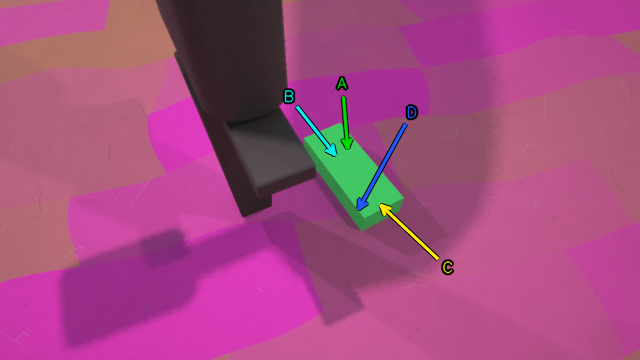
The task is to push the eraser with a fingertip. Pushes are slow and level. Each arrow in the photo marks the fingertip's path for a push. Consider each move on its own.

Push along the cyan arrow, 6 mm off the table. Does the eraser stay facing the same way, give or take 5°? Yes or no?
Yes

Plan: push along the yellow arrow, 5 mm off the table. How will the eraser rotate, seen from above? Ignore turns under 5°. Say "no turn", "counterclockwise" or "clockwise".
no turn
